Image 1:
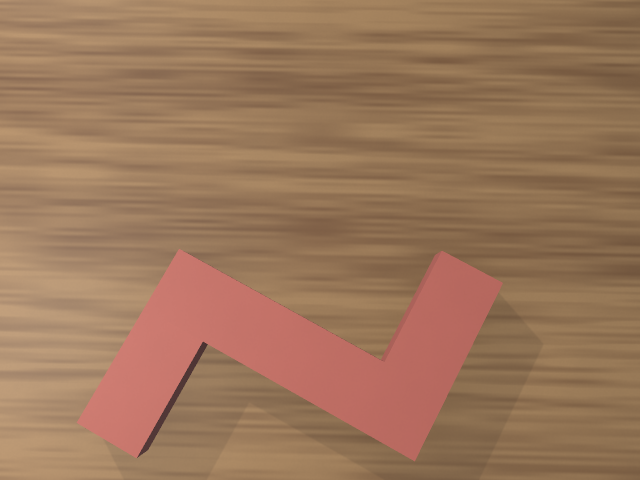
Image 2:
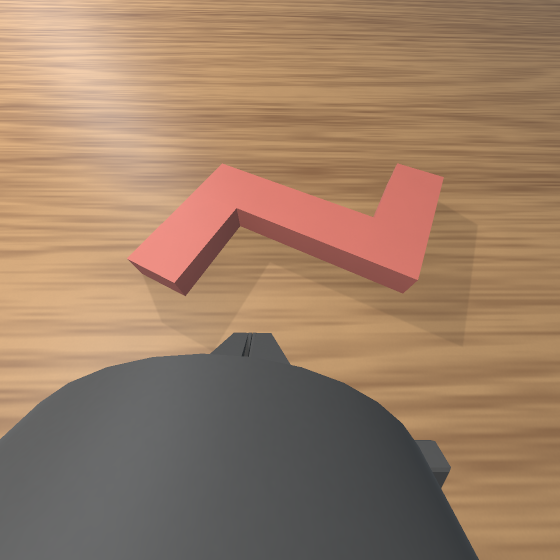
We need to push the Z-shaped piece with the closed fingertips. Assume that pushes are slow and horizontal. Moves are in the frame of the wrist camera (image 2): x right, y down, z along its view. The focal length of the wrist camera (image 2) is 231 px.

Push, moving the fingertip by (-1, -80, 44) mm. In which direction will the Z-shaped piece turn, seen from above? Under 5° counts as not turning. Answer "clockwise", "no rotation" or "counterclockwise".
clockwise

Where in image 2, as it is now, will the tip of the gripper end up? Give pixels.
(259, 188)

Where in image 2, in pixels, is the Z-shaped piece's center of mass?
(303, 222)
